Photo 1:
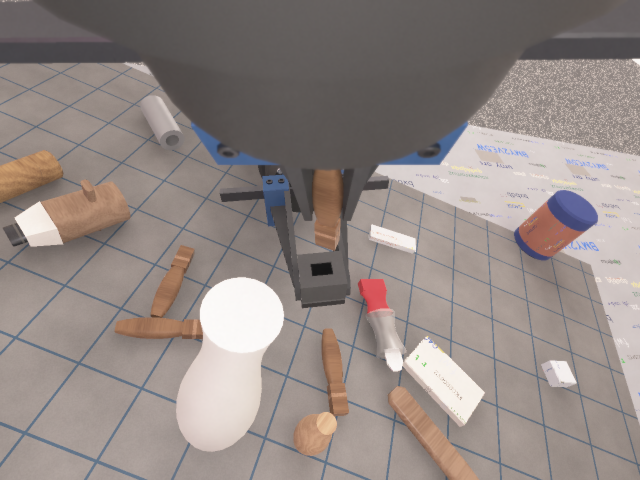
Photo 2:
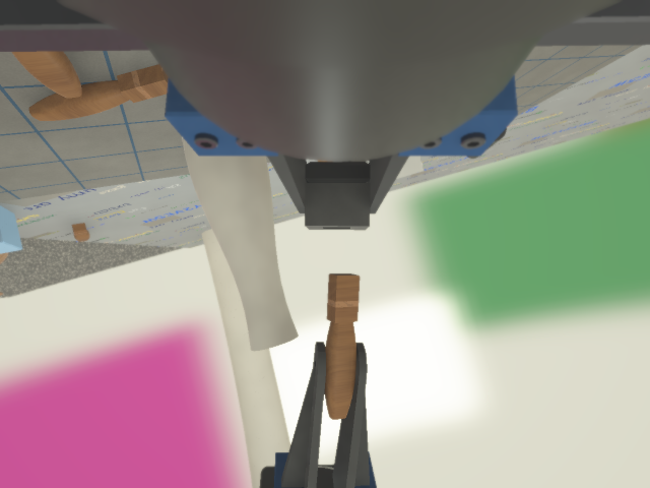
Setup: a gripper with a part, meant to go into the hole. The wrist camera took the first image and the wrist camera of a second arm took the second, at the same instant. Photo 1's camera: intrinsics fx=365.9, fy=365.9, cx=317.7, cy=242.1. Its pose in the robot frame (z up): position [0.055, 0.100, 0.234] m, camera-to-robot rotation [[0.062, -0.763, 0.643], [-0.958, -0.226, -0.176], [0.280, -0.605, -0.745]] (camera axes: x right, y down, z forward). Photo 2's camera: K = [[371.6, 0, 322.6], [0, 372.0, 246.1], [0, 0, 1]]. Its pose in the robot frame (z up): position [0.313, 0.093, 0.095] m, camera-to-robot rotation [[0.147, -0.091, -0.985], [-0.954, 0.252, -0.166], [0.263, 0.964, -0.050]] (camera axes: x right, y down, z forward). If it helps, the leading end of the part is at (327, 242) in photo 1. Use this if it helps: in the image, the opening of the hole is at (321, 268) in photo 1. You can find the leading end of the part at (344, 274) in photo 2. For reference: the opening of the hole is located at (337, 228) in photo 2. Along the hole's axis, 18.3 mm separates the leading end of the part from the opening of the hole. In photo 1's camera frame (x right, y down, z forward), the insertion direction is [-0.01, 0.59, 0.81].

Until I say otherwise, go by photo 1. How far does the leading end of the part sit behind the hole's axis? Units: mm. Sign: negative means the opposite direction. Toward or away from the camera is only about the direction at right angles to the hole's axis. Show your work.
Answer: Photo 1: tip at (327, 242), hole at (321, 268)
Photo 2: tip at (344, 274), hole at (337, 228)
Let g be the gap along the axis, d the offset away from photo 1's camera, and s the offset to the right in photo 1
s ≈ 2.3 mm
In photo 1 it looks 13.0 mm out along the axis: 0.53 g + 0.85 d - 0.01 s = 13.0
In photo 2 it looks 18.0 mm out along the axis: 1.0 g - 0.07 d + 0.01 s = 18.0
Solving: g = 18.3 mm, d = 3.9 mm
So: 3.9

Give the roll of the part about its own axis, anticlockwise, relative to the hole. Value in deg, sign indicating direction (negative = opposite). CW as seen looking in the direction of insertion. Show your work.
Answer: Across its tip, its midline runs from (318, 239) to (336, 245)
Matched to the hole, that would run from (317, 243) to (337, 241)
So it's rolled about 29° clockwise
So: -29

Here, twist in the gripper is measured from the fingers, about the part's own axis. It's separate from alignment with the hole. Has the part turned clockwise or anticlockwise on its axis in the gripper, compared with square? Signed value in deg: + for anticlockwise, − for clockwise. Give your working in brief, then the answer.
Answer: Across its tip, its midline runs from (318, 239) to (336, 245)
Square in the fingers, that would run from (317, 242) to (337, 242)
So it's rolled about 21° clockwise
So: -21

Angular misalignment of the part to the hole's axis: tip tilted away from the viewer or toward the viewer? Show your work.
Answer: If it were straight, the part would be seen about 36° from end-on
It's seen about 32° from end-on
Its tail end leans 36 - 32 = 4° toward the viewer, so its tip points away from the viewer
So: away

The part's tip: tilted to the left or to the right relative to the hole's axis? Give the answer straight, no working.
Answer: right

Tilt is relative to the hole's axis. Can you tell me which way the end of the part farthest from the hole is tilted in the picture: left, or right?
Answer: Left
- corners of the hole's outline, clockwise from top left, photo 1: (310, 263), (330, 262), (332, 273), (312, 275)
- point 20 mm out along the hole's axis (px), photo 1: (322, 246)
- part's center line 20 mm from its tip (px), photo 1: (327, 218)
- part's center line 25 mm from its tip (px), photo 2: (341, 338)
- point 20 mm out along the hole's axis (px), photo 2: (336, 278)
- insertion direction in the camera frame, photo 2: [0.01, -1.00, 0.02]
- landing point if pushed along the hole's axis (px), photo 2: (344, 227)
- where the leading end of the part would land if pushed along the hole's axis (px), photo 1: (326, 262)
